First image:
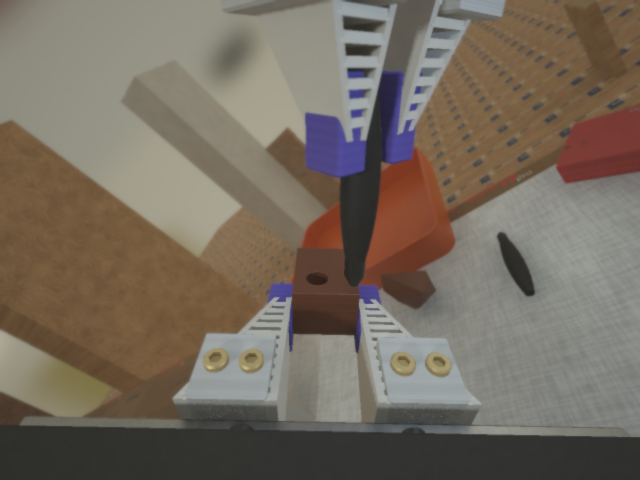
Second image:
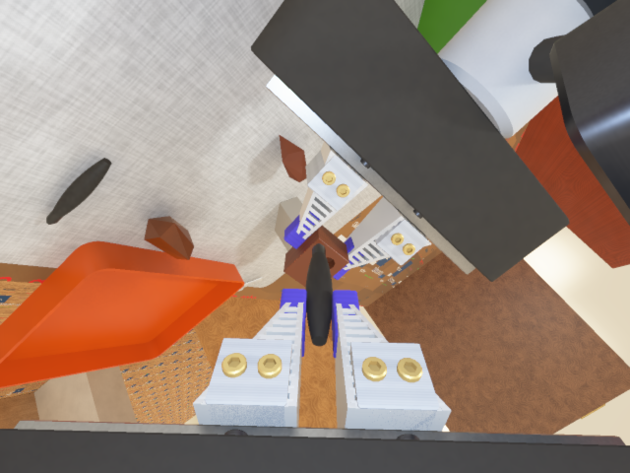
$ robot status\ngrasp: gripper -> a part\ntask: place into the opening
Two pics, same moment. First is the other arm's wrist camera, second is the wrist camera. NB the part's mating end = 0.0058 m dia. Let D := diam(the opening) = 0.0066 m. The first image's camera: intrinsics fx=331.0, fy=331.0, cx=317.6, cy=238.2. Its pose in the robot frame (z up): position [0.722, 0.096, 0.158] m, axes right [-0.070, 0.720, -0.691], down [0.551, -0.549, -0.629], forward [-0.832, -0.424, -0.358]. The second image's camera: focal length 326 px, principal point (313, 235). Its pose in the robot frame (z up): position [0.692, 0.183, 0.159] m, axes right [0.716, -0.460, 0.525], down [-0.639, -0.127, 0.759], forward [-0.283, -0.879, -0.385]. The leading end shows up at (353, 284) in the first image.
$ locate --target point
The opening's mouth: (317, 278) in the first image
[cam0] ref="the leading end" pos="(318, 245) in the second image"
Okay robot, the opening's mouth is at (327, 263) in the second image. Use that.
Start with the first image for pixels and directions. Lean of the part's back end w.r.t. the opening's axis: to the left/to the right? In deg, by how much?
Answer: 1° left
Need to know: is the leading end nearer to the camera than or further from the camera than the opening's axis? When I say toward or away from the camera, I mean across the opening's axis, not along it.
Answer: nearer
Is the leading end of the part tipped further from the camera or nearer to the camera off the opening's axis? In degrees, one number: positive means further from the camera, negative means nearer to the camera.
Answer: -3
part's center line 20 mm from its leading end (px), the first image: (357, 220)
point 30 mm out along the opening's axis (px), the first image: (319, 184)
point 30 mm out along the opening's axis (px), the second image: (331, 307)
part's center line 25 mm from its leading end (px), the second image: (319, 282)
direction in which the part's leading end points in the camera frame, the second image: [0.01, -0.53, 0.85]
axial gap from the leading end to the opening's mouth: 2 mm
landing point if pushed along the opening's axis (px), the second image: (318, 243)
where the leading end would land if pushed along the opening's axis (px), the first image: (353, 290)
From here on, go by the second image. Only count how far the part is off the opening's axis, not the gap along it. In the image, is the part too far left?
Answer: Yes
